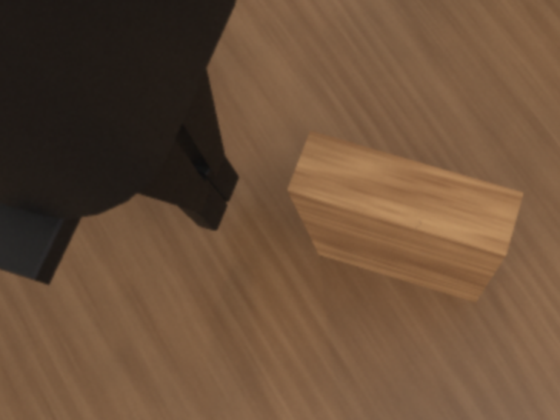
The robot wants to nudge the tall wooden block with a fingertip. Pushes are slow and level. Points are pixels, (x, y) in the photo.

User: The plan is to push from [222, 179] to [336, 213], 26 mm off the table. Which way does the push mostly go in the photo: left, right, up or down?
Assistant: right

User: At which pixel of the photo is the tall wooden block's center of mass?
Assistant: [404, 228]

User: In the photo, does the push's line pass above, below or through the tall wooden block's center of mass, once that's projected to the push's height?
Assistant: Through it

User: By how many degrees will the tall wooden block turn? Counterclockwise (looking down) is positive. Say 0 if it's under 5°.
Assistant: 0
